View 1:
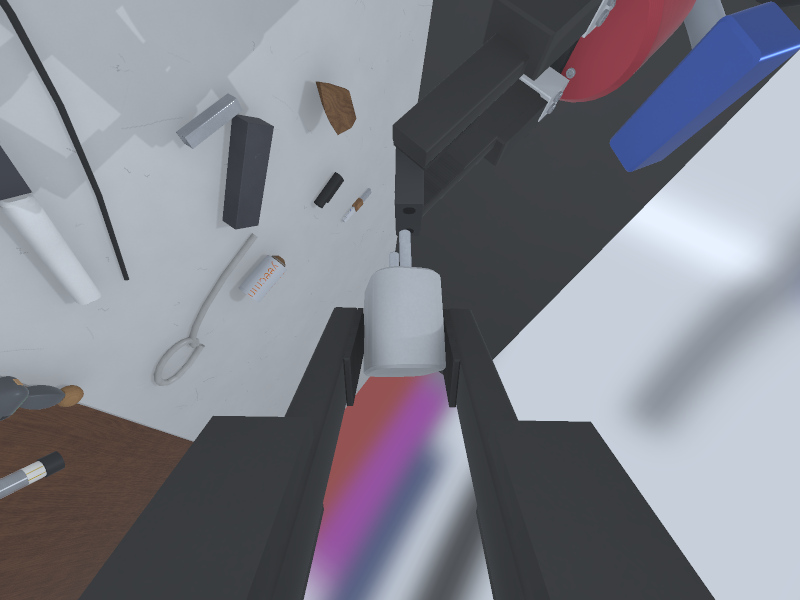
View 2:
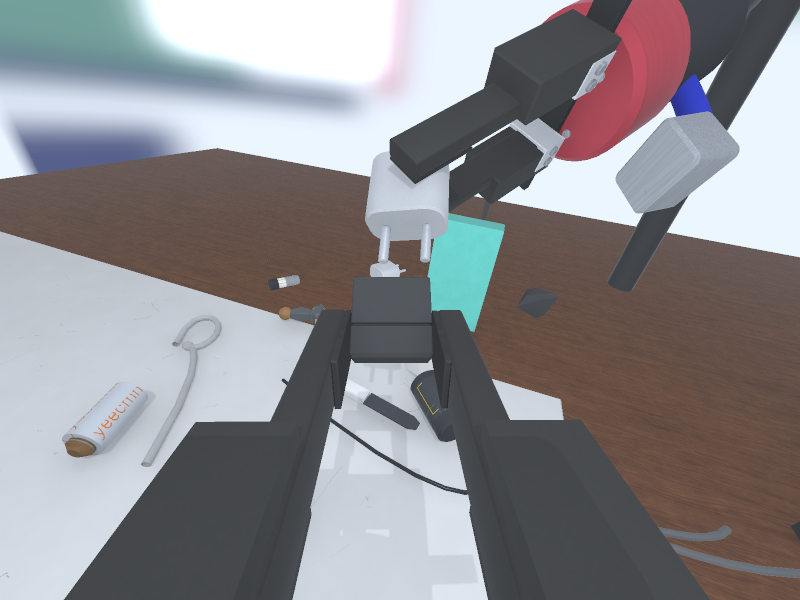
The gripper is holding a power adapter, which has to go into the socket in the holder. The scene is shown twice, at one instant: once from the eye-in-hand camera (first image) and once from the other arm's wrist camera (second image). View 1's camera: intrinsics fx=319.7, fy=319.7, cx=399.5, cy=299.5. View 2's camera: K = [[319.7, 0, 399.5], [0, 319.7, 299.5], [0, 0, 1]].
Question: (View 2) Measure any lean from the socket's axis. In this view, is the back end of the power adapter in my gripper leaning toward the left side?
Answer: No
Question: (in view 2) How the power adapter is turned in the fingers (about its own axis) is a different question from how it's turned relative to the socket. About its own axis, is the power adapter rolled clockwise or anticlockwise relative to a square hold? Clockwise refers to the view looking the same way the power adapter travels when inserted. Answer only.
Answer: clockwise
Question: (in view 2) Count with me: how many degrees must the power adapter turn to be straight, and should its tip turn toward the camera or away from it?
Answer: 2 degrees, toward the camera.
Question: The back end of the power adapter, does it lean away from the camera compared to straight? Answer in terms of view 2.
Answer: No
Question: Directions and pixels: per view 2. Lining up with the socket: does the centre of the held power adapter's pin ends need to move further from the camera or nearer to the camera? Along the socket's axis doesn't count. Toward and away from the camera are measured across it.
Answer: nearer
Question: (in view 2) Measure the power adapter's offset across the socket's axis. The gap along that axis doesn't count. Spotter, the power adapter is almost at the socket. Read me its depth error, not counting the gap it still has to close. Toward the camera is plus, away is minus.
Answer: -4 mm
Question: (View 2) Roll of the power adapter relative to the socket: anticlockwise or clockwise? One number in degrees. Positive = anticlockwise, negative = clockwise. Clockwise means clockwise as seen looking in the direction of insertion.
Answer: -14
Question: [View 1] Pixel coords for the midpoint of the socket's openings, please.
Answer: [408, 221]
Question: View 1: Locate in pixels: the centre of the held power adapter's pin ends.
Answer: [398, 243]
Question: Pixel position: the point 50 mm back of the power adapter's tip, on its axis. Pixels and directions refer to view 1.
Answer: [402, 366]
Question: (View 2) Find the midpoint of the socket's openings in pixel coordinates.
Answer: [391, 282]
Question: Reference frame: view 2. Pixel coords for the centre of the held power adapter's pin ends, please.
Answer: [403, 261]
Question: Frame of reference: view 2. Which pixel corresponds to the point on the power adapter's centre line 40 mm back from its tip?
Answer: [409, 188]
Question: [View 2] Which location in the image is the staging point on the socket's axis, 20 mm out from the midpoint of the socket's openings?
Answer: [392, 241]
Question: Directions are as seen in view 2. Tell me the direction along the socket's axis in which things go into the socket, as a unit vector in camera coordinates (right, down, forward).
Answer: [0.01, 0.92, -0.39]
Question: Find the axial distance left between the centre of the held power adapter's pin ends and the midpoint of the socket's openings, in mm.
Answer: 12 mm
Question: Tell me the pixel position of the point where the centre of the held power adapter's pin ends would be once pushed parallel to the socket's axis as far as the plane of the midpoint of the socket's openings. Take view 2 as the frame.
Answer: [403, 287]
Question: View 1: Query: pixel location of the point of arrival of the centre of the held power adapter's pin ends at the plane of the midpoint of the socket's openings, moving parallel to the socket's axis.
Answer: [399, 215]
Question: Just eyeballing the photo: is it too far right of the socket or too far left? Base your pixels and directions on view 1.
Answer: It's too far left.
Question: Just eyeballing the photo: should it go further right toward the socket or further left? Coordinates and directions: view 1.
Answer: It should go further right.
